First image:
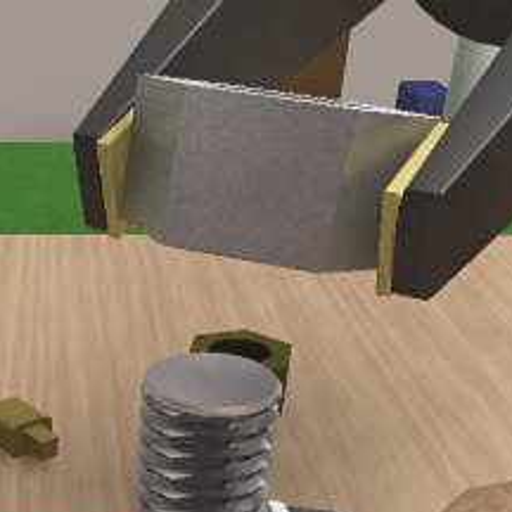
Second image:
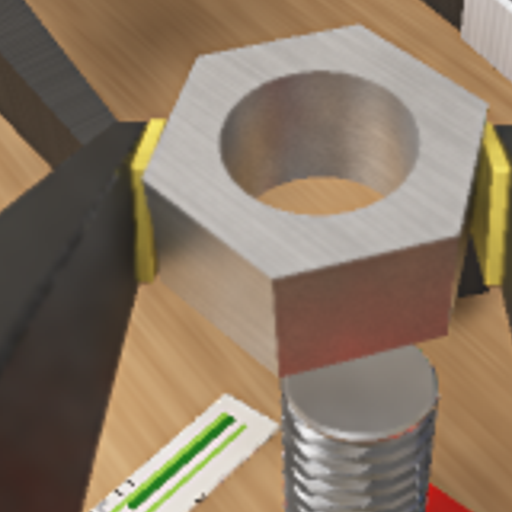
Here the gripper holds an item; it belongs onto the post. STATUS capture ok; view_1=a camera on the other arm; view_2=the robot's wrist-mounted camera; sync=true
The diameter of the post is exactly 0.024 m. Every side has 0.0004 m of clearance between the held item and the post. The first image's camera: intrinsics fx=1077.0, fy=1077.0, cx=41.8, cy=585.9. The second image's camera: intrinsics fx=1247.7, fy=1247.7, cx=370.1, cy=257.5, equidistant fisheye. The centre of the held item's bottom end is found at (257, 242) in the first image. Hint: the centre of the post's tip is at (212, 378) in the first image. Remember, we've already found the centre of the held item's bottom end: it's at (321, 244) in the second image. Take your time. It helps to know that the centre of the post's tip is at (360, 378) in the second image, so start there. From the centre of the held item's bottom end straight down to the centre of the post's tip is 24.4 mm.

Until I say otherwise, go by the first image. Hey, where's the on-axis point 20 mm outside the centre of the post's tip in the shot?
(223, 260)
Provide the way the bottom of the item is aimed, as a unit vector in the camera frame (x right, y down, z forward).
[-0.12, 0.88, 0.45]
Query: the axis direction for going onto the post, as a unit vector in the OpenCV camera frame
[0.00, 0.81, 0.58]
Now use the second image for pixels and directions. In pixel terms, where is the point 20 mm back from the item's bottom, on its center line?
(319, 141)
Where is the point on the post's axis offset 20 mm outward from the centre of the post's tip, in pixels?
(364, 276)
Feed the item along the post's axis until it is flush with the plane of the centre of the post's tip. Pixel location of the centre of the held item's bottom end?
(320, 371)
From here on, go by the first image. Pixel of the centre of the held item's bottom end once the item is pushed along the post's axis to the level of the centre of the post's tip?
(240, 390)
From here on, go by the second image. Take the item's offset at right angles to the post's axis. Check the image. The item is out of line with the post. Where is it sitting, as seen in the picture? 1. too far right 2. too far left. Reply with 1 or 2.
2
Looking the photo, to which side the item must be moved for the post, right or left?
Right
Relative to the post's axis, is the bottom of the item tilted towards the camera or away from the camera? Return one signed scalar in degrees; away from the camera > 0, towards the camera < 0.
11.0
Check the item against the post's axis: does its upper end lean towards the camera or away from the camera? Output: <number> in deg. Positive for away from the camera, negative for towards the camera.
-11.0
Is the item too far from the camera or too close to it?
Too far from the camera, by 1.3 mm.
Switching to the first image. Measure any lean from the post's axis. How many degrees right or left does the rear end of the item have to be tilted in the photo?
5.4° left.
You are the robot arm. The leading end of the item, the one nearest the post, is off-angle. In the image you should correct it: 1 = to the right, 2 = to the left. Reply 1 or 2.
1
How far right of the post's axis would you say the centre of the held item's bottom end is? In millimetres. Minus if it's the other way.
4.8
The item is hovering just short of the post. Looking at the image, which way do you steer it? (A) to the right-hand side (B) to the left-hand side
B
